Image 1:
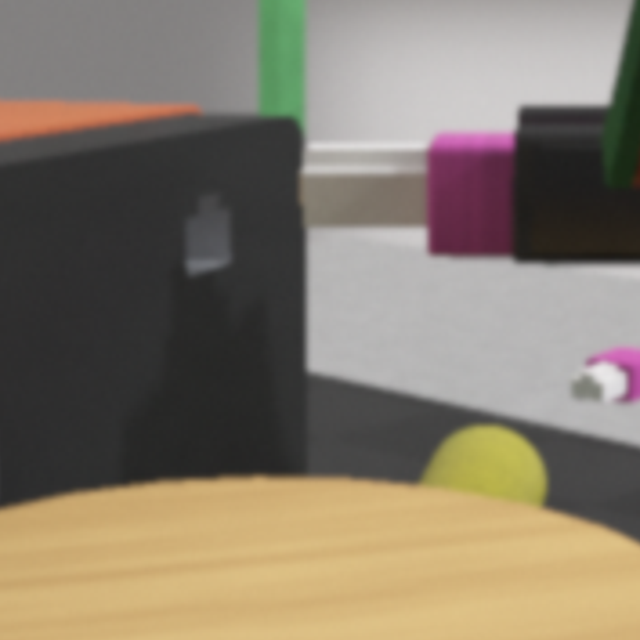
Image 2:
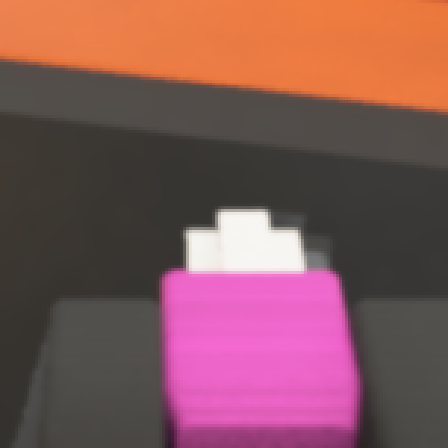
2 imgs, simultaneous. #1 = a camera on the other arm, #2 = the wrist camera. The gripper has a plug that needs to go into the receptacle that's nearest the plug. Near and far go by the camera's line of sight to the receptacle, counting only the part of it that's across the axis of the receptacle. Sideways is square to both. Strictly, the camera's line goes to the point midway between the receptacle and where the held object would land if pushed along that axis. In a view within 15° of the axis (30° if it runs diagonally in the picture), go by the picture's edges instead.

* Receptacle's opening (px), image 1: [209, 241]
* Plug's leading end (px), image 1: [307, 192]
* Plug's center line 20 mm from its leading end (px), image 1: [473, 193]
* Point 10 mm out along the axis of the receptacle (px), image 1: [281, 245]
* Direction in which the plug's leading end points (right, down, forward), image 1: [-0.99, -0.02, 0.13]
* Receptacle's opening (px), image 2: [278, 257]
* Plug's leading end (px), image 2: [241, 258]
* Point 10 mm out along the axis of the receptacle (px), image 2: [258, 298]
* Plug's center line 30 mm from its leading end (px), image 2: [256, 408]
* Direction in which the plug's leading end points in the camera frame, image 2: [0.00, -0.49, 0.87]
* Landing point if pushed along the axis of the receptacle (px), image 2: [270, 203]
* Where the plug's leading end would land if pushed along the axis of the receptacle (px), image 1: [203, 187]
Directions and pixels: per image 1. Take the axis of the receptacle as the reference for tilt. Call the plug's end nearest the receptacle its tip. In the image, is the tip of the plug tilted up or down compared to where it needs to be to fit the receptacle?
down
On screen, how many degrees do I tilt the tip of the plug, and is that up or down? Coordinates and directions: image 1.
2.8°, up
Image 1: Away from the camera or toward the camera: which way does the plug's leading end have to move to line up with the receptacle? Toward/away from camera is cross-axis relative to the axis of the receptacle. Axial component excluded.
Away
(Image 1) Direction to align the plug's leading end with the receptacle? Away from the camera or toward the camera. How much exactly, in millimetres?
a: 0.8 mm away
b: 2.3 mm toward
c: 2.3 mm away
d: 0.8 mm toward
c
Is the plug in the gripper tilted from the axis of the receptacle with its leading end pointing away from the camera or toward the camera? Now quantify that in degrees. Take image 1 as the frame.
Toward, 15.8 degrees
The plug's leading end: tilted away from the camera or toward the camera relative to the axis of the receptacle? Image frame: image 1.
Toward
